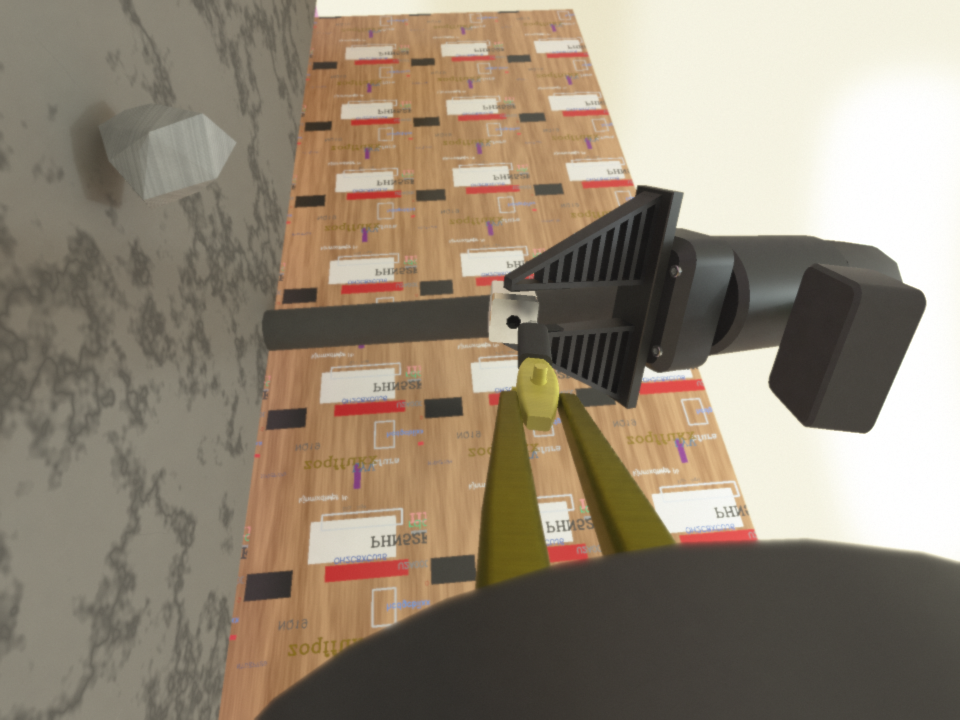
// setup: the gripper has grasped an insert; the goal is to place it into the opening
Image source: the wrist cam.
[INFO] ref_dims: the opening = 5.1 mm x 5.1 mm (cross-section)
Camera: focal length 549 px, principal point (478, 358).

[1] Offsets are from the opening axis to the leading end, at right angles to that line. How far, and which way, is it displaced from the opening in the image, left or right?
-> 6.1 mm right
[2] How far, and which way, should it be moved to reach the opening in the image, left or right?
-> 6.1 mm left
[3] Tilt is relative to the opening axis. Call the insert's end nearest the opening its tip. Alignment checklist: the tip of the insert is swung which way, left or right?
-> right
